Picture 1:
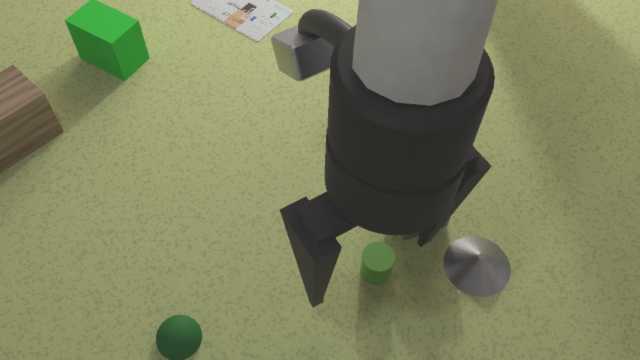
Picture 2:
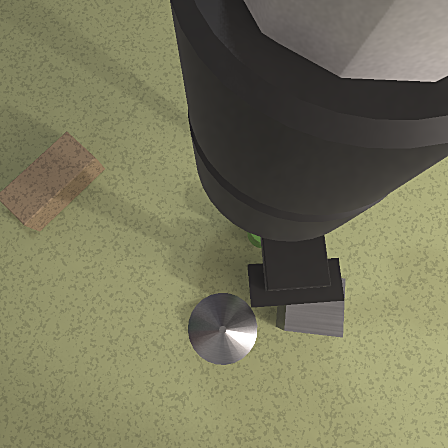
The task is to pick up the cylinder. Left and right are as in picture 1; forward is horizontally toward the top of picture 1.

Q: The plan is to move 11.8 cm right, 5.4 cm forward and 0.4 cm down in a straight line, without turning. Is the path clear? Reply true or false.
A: false
